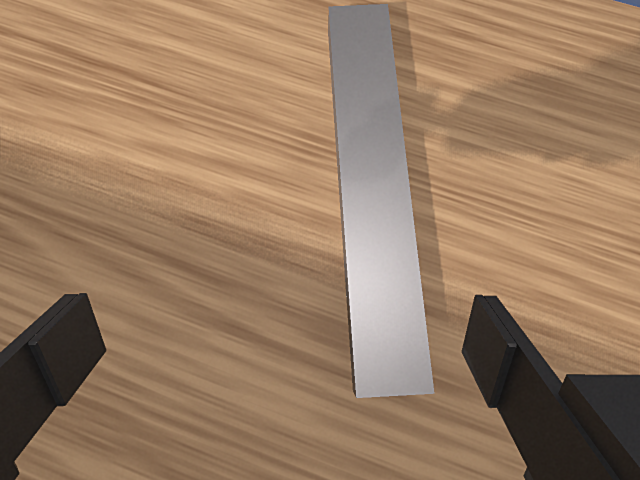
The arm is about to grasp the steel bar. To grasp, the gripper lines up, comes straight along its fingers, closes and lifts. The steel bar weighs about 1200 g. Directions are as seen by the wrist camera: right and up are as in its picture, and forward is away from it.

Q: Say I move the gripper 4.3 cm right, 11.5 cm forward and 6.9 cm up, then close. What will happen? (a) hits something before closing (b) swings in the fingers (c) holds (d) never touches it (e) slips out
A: c

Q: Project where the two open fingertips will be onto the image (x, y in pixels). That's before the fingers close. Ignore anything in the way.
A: [292, 161] and [459, 162]
